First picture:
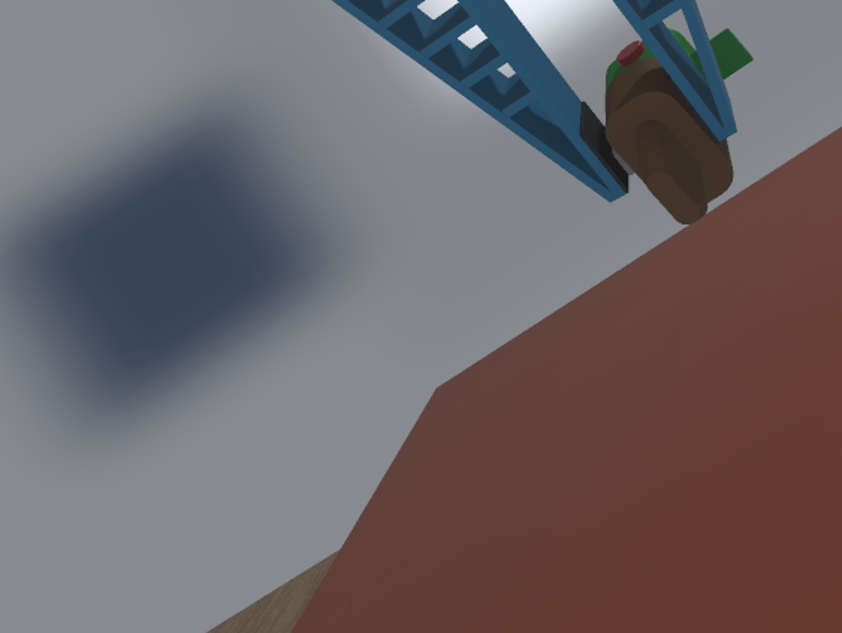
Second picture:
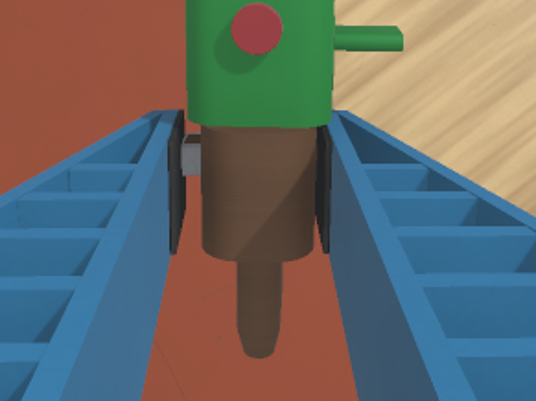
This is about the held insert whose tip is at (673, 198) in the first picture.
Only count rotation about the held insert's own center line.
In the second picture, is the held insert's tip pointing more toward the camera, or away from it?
away
